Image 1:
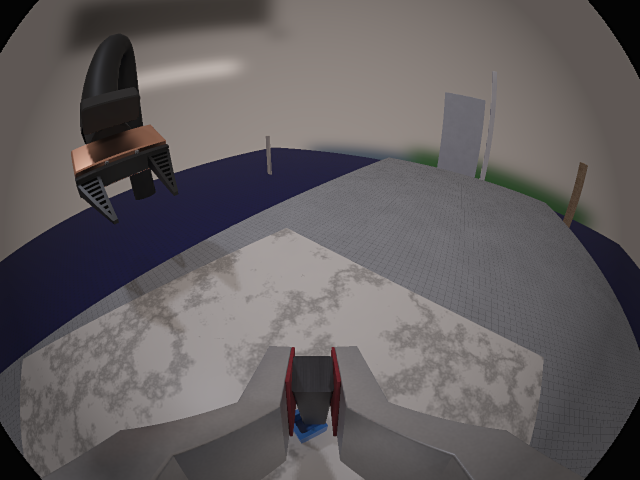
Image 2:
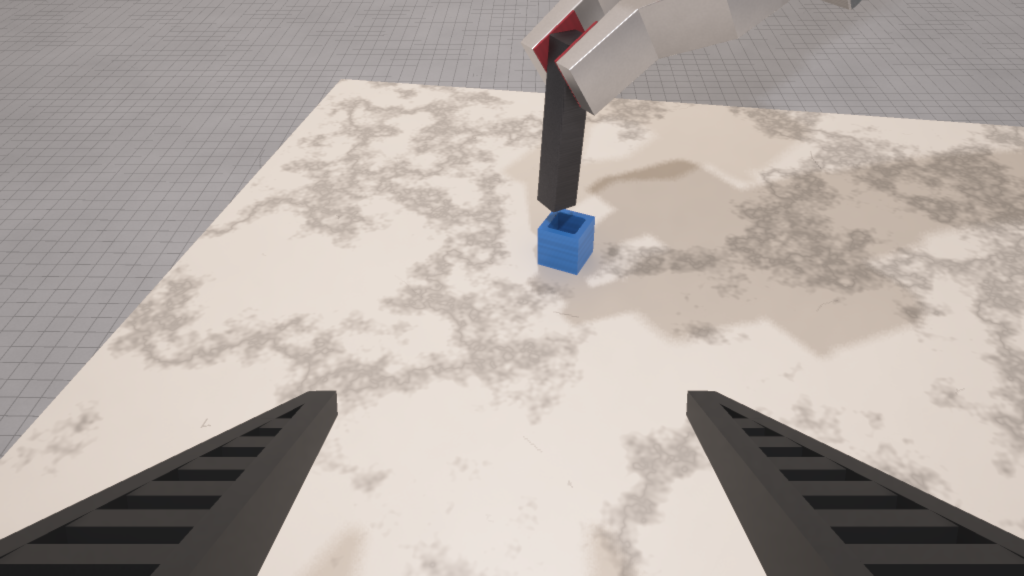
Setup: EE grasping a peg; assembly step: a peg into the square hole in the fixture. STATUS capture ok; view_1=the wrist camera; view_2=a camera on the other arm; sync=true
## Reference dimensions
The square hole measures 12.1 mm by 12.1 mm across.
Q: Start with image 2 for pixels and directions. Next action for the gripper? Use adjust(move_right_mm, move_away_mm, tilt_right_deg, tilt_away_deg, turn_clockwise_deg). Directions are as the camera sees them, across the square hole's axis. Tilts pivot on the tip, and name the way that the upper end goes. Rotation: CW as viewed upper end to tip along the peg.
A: adjust(4.3, -2.5, -4, -2, -31)
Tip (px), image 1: (314, 414)
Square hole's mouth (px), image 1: (306, 420)
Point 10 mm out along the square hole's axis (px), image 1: (305, 416)
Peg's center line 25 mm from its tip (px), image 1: (314, 404)
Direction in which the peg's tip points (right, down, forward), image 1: [0.01, 0.82, 0.57]
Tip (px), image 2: (556, 202)
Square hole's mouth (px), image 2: (566, 222)
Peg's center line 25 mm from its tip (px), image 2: (561, 144)
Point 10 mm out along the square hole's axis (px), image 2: (567, 201)
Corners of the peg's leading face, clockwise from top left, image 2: (535, 198), (559, 191), (577, 205), (552, 212)
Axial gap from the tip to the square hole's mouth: 8.0 mm
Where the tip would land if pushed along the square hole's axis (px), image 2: (556, 218)
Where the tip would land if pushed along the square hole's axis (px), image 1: (314, 417)
